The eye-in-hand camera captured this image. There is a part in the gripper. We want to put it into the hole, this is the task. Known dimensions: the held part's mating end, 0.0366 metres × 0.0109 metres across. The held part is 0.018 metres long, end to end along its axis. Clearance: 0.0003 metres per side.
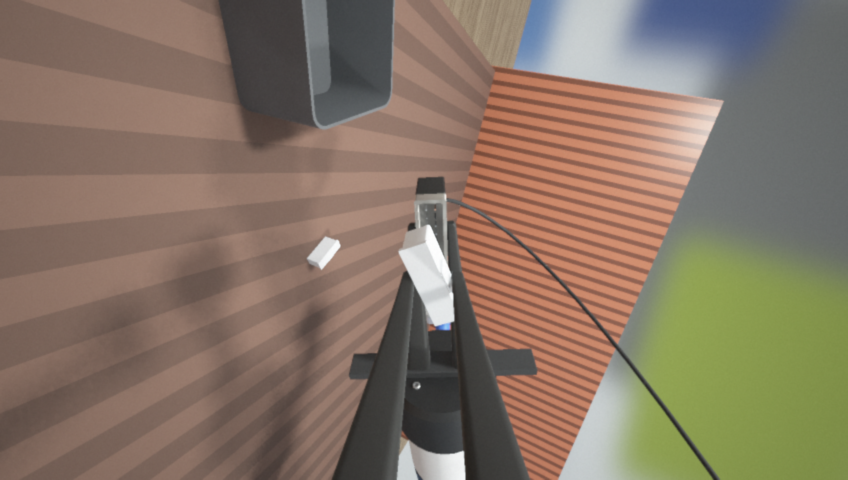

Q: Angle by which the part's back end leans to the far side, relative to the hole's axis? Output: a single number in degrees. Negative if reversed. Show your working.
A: Leading end at [432, 263]
10 mm back along its center line: [431, 276]
If it were straight, that would be at [432, 276]
The difference has a component of 0.0 px to the far side
At about 2.03 px/mm, that's 0.0 / 2.03 = 0.0 mm
Its back end leans asin(0.0 / 10) = 0° that way
So: 0
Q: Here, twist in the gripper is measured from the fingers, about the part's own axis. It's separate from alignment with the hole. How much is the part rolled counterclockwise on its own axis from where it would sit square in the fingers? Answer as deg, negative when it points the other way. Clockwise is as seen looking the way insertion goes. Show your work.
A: Across its leading end, its midline runs from [421, 267] to [444, 259]
Square in the fingers, that would run from [420, 263] to [445, 263]
So it's rolled about 22° counterclockwise
So: 22
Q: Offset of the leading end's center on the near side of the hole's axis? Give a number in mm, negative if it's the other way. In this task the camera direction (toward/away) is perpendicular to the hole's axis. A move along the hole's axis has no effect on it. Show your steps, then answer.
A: Leading end at [432, 263], hole at [431, 239]
Gap along the axis ≈ 18.1 mm
Pushed straight in, it lands at [433, 244]
Its miss has a component of 4.7 px to the far side
Scale that way ≈ 1.83 px/mm
Offset = 4.7 / 1.83 = 2.6 mm
So: -2.6
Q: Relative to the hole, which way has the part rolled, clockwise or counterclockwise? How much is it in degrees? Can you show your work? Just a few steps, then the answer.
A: Across its leading end, its midline runs from [421, 267] to [444, 259]
Matched to the hole, that would run from [420, 263] to [445, 263]
So it's rolled about 19° counterclockwise
So: 19 degrees counterclockwise
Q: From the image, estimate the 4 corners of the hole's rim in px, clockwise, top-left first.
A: [417, 203], [442, 202], [444, 271], [422, 272]
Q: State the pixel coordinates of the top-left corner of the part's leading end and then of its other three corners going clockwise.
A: [405, 232], [429, 224], [458, 292], [436, 298]
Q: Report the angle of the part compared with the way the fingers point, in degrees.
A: 2
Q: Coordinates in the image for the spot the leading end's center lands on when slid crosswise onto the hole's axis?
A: [431, 258]
